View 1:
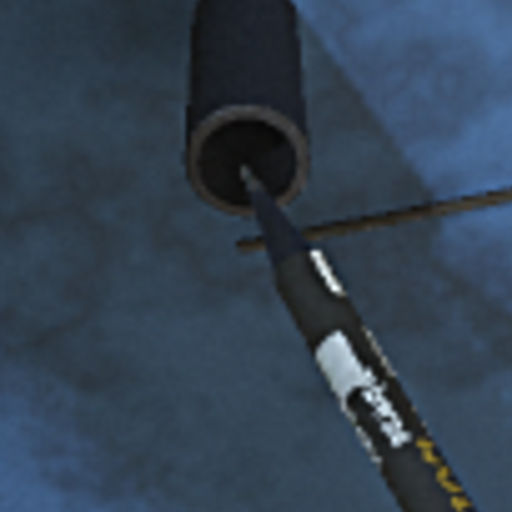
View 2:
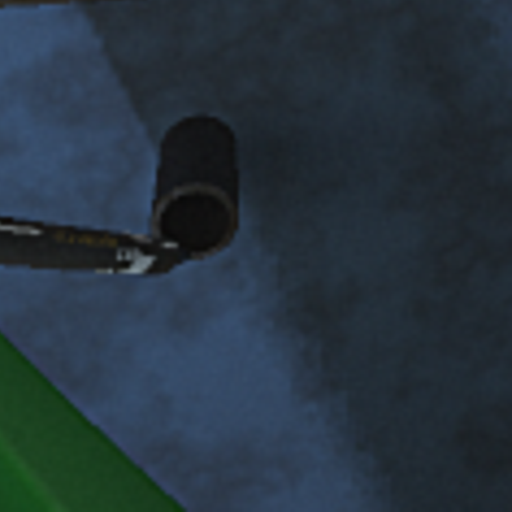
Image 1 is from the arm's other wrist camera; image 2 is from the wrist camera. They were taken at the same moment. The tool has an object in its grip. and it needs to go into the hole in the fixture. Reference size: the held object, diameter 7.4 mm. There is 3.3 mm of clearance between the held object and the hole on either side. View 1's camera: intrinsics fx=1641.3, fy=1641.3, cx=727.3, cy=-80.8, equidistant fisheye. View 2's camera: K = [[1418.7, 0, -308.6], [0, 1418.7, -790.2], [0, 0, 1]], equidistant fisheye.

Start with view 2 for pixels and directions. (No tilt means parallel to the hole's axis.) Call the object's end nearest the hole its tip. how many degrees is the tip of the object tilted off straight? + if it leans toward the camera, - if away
-25°

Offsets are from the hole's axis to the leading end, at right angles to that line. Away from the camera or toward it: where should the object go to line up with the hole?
Toward it

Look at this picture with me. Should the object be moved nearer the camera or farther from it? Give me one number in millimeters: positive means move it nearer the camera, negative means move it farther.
+4 mm

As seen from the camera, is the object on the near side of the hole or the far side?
far

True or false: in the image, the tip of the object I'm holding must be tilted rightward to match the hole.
False

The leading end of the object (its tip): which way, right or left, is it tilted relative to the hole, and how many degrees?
Right, 19°

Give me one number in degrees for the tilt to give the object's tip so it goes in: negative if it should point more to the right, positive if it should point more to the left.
+19°
